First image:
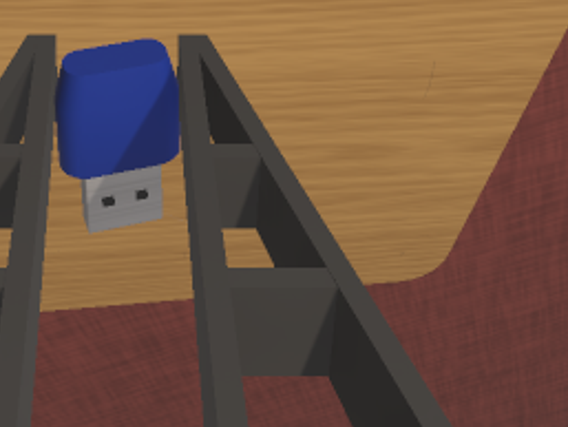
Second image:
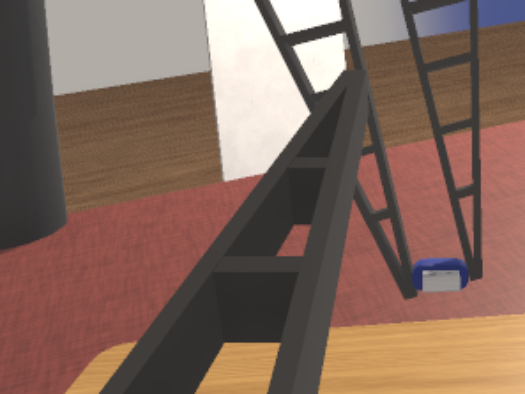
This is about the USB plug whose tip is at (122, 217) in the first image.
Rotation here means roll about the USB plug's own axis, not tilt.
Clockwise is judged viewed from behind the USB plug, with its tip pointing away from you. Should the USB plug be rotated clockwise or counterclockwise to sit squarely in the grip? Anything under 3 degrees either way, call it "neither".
Clockwise
